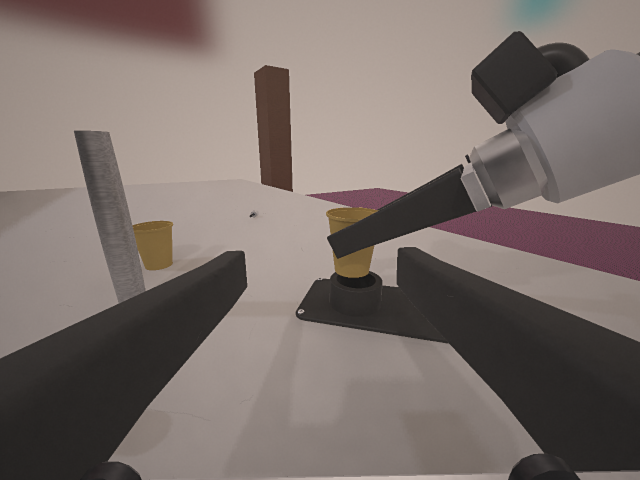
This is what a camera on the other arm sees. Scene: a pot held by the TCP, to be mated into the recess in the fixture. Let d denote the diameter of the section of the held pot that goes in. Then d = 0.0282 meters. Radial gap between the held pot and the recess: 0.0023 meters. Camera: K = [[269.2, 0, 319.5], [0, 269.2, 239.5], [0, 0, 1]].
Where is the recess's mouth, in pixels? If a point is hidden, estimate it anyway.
[356, 278]
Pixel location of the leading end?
[351, 270]
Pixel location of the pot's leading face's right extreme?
[368, 271]
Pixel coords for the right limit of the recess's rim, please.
[375, 280]
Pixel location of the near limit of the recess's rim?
[355, 288]
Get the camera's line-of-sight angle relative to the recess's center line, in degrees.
64
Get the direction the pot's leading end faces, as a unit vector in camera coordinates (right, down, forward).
[0.00, 0.95, 0.31]
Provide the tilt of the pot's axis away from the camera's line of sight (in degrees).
66
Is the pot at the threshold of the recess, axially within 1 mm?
no
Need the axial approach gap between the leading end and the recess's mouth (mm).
7.9
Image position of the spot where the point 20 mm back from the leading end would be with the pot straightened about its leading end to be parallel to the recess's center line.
[352, 247]
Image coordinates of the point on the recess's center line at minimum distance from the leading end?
[356, 270]
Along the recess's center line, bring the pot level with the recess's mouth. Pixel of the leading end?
[351, 278]
